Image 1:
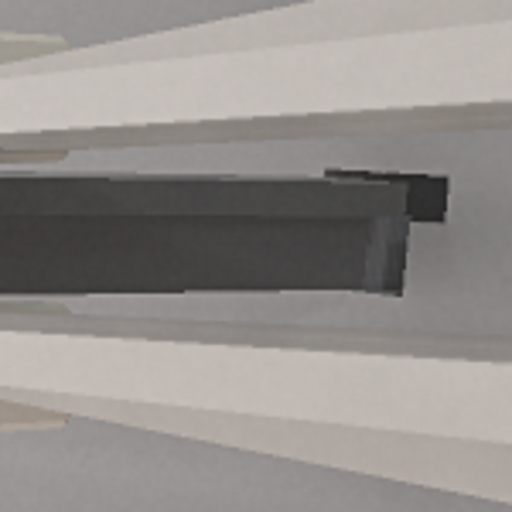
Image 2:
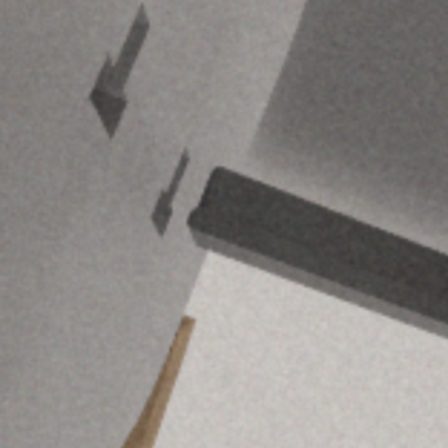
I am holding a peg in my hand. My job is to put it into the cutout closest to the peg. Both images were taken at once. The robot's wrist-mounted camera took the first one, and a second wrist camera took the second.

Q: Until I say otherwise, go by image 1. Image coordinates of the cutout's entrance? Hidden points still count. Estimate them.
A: (379, 233)
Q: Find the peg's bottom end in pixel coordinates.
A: (351, 233)
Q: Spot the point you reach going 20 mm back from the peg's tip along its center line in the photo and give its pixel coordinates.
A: (156, 233)
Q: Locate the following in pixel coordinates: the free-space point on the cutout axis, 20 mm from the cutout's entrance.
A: (187, 232)
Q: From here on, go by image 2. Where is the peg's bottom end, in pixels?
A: (201, 201)
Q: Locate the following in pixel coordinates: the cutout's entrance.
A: (172, 190)
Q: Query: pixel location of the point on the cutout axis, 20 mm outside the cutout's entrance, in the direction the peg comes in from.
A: (352, 259)
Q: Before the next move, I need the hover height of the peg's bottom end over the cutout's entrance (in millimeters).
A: 3.1
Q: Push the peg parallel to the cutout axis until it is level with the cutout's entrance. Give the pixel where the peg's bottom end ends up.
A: (171, 190)
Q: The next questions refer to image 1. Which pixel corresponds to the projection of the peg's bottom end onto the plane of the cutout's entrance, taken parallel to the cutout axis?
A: (380, 233)
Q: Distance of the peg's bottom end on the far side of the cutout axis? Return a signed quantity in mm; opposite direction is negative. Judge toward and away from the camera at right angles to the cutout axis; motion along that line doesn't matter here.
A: -0.1
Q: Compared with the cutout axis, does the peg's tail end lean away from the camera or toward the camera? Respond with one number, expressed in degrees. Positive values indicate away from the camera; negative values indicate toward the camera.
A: -0.1
